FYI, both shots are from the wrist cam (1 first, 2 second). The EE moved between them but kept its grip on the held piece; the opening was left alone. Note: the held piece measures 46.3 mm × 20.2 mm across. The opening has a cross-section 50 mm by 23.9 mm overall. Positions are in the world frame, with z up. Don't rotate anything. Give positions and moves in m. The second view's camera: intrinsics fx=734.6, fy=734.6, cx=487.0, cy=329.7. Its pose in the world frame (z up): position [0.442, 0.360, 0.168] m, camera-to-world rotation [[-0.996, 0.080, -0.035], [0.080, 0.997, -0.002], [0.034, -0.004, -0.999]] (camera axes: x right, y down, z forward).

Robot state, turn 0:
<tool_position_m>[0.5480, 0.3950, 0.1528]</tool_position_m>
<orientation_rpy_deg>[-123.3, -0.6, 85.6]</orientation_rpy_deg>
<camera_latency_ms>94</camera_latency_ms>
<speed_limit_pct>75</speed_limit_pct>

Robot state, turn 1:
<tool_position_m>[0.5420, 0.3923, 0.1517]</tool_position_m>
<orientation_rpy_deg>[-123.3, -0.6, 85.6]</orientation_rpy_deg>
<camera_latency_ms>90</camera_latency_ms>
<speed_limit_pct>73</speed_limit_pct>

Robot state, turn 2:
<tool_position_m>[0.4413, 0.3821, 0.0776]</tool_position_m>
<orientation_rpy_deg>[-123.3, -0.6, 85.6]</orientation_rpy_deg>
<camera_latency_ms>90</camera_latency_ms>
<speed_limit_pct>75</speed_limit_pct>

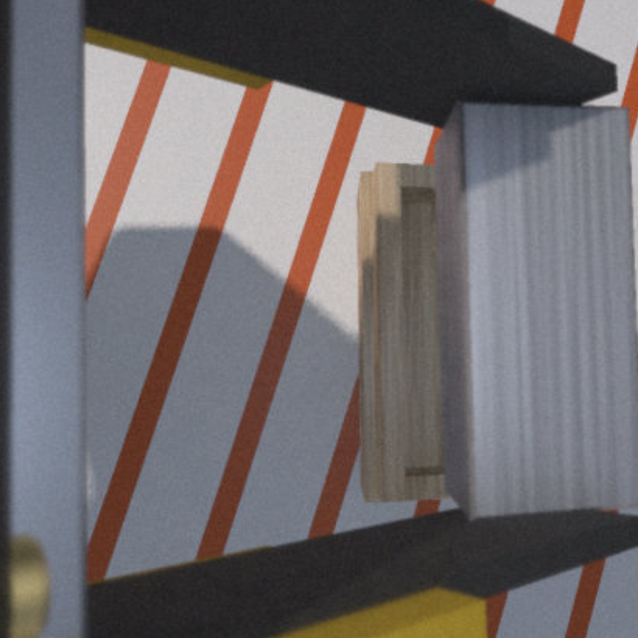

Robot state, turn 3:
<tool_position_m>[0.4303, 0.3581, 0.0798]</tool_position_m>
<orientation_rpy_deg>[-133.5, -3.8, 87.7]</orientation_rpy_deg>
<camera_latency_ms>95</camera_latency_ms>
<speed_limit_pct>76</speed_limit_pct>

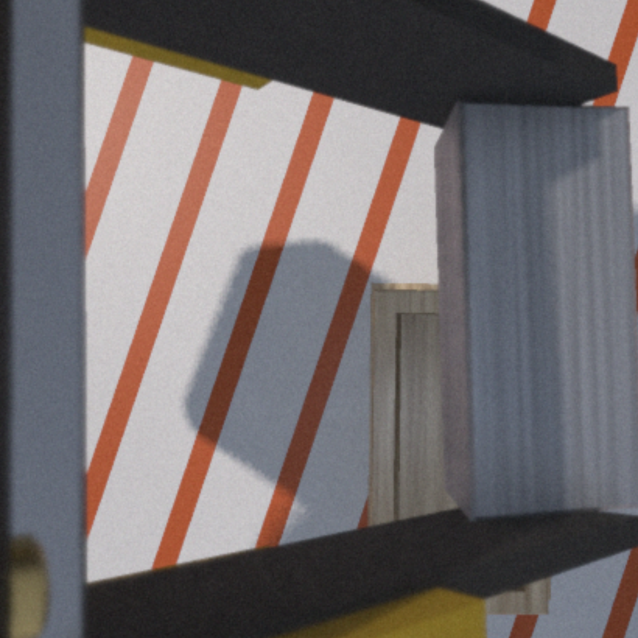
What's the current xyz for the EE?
[0.4303, 0.3581, 0.0798]

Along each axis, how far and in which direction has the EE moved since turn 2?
[-0.0110, -0.0240, 0.0022]

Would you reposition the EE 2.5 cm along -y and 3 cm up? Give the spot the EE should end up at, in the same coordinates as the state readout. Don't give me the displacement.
[0.4303, 0.3331, 0.1098]
